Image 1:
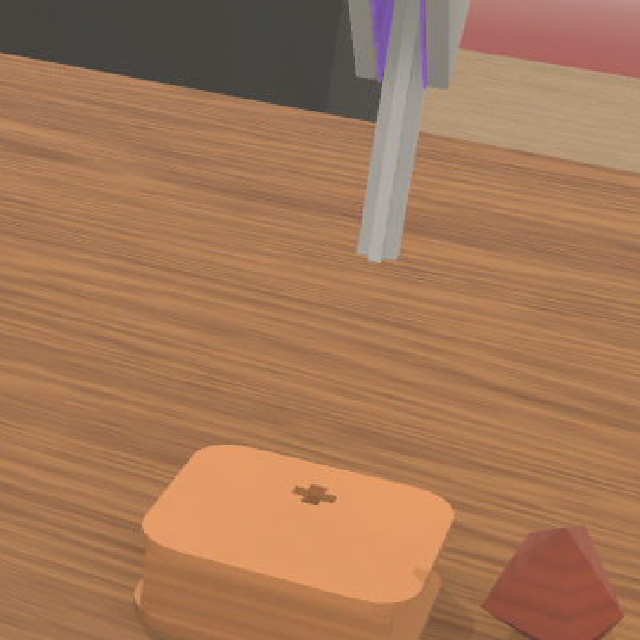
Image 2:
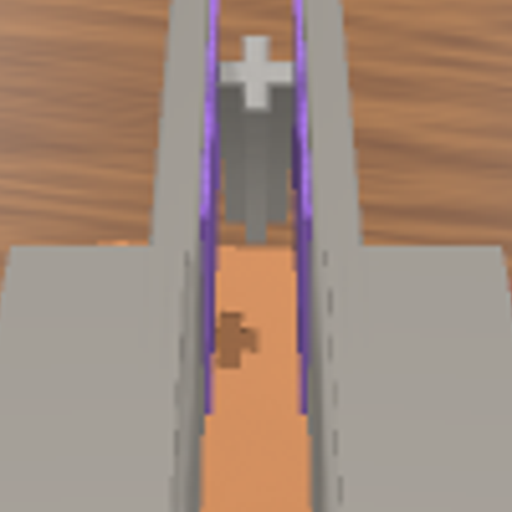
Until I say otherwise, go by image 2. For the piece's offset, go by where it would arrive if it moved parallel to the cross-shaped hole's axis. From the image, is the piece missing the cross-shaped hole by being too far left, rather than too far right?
No

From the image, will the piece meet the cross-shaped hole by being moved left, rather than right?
Yes

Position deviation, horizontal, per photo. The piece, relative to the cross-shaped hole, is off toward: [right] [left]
Right

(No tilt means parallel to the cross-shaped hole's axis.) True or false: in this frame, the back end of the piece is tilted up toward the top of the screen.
False

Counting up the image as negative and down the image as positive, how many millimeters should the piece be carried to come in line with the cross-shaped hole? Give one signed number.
+5.0 mm

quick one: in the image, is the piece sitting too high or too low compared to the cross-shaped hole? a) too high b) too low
a
